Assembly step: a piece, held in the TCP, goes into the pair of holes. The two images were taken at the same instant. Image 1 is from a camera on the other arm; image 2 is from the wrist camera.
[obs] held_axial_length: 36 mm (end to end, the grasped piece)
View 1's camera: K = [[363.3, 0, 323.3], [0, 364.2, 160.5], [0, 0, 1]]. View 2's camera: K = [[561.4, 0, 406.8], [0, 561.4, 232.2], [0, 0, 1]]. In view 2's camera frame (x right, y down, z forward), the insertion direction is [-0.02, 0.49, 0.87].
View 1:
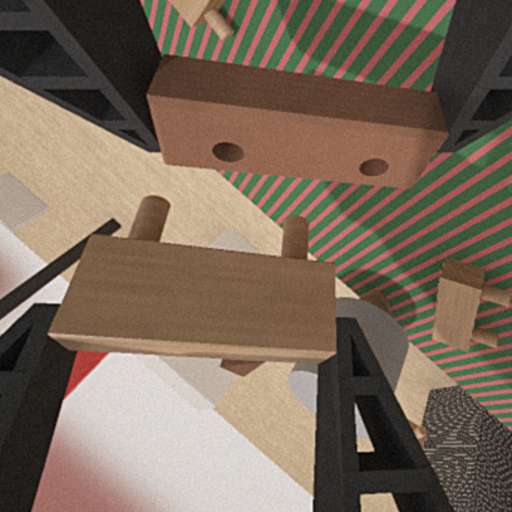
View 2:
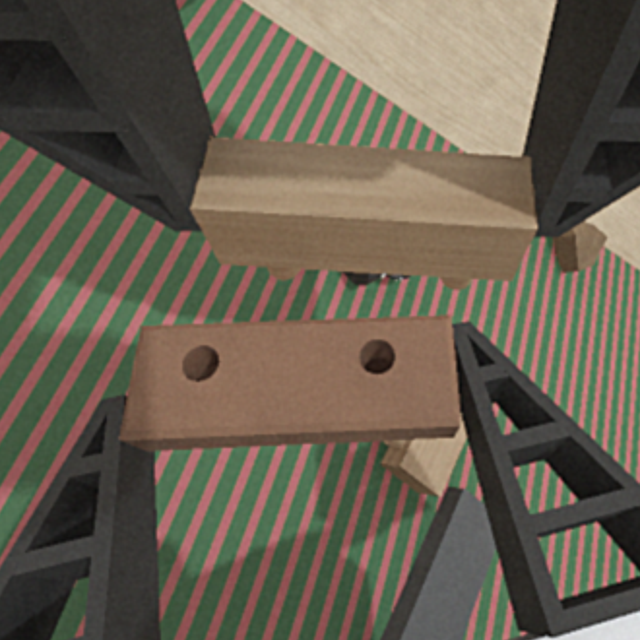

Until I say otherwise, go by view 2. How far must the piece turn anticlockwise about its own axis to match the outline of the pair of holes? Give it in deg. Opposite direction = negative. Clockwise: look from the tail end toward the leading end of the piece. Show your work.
Across its leading end, its midline runs from (269, 265) to (471, 276)
Matched to the pair of holes, that would run from (268, 273) to (471, 268)
So it's rolled about 5° clockwise
Answer: 5
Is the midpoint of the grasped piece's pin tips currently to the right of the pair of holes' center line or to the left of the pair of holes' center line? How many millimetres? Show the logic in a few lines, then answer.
Leading end at (370, 271), pair of holes at (289, 359)
Gap along the axis ≈ 7.2 mm
Pushed straight in, it lands at (371, 283)
Its miss has a component of 98.5 px to the right
Scale that way ≈ 4.37 px/mm
Offset = 98.5 / 4.37 = 22.5 mm
Answer: 22.5 mm right
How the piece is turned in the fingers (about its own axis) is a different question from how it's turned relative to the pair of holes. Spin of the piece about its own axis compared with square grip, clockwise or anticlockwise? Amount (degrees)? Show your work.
Across its leading end, its midline runs from (269, 265) to (471, 276)
Square in the fingers, that would run from (268, 268) to (471, 273)
So it's rolled about 2° clockwise
Answer: 2 degrees clockwise
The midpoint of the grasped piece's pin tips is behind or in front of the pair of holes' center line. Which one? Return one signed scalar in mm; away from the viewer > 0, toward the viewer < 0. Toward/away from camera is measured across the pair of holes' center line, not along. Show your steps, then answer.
View 2: leading end at (370, 271), pair of holes at (289, 359)
View 1: leading end at (229, 211), pair of holes at (303, 160)
Let g be the gap along the axis, d the offset away from view 2's camera, and s the offset to the right in view 2
s ≈ 22.6 mm
In view 2 it looks 8.3 mm out along the axis: 0.33 g + 0.91 d - 0.24 s = 8.3
In view 1 it looks 15.2 mm out along the axis: 0.79 g + 0.61 d + 0.08 s = 15.2
Solving: g = 7.4 mm, d = 12.4 mm
Answer: 12.4
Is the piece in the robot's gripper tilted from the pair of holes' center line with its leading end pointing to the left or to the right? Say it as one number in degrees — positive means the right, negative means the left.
-1
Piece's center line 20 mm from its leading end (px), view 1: (216, 281)
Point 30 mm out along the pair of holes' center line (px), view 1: (300, 269)
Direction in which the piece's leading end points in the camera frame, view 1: [0.01, -0.79, 0.61]
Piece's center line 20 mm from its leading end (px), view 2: (369, 226)
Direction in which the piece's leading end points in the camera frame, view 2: [-0.04, 0.50, 0.87]
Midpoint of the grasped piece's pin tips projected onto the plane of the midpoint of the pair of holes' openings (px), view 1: (233, 190)
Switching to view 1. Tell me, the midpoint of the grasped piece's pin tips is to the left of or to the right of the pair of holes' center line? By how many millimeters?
18.6 mm left
